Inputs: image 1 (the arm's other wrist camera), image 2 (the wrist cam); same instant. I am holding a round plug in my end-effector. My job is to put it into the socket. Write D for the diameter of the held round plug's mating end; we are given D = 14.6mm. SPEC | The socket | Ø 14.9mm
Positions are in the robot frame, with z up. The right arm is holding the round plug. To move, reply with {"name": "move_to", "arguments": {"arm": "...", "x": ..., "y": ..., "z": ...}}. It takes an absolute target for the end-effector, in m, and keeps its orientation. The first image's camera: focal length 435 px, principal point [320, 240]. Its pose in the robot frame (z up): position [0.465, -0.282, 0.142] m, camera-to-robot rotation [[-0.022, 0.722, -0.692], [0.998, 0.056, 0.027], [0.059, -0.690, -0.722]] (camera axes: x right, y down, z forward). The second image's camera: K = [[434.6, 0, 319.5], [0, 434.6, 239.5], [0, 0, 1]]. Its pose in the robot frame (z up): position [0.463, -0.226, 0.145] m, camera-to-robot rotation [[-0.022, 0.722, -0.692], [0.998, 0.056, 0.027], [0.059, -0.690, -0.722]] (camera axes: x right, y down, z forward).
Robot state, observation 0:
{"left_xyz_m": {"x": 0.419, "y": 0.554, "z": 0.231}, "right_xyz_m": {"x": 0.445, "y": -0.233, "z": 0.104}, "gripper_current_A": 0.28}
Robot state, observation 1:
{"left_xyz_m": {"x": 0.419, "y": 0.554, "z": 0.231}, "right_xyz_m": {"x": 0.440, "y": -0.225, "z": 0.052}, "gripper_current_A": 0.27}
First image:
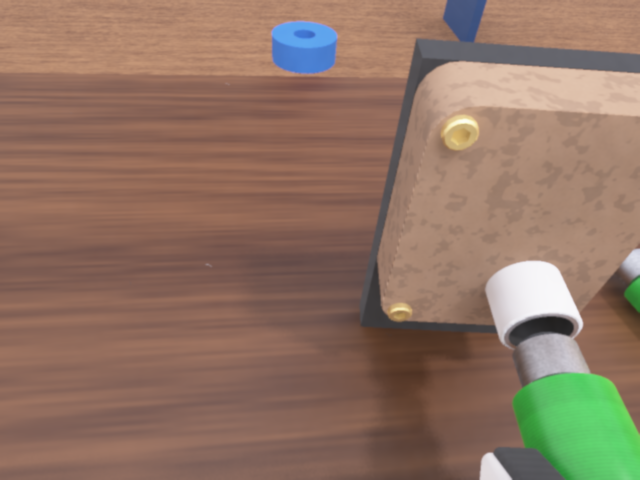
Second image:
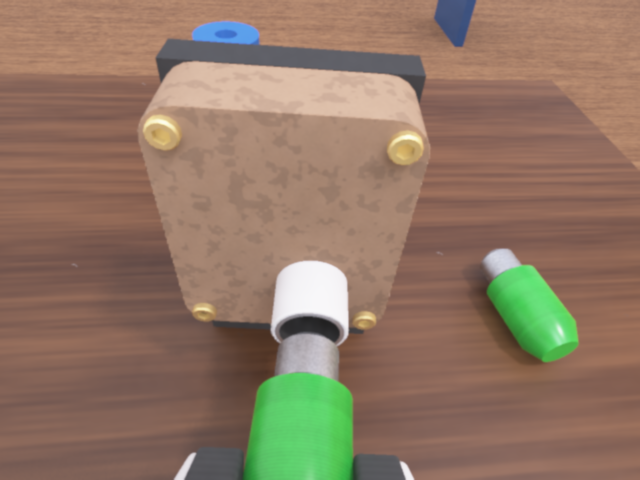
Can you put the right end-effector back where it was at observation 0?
{"name": "move_to", "arguments": {"arm": "right", "x": 0.445, "y": -0.233, "z": 0.104}}
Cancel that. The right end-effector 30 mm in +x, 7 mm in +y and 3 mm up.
{"name": "move_to", "arguments": {"arm": "right", "x": 0.470, "y": -0.218, "z": 0.055}}
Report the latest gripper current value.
0.27 A
